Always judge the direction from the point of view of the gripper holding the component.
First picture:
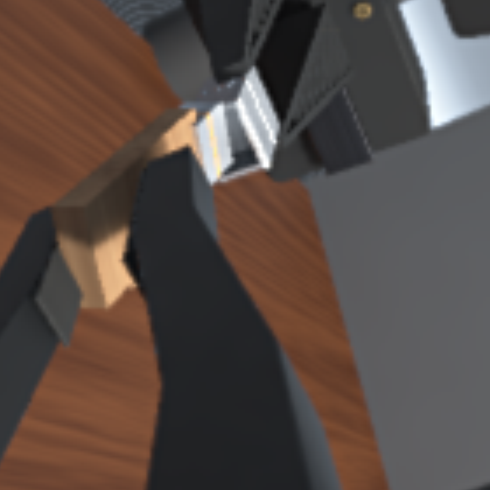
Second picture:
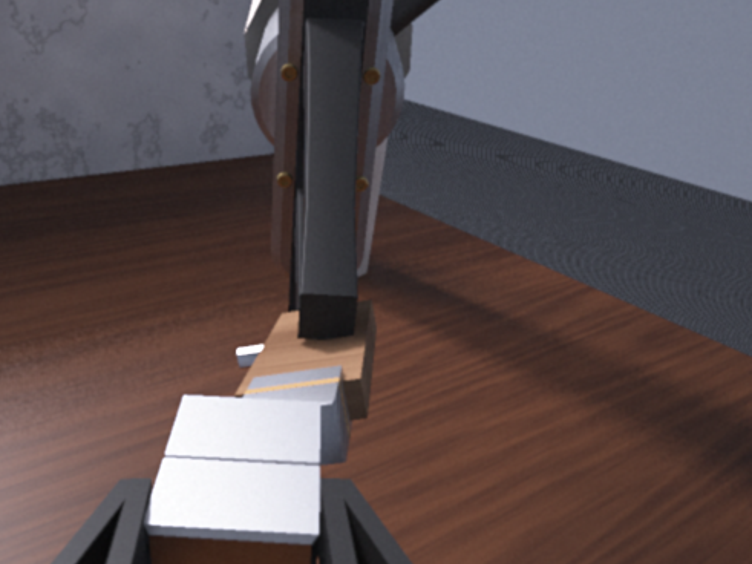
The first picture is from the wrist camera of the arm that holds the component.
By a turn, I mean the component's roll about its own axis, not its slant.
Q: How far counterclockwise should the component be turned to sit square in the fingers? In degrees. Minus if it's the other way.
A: 17
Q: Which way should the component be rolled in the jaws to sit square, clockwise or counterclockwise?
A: counterclockwise
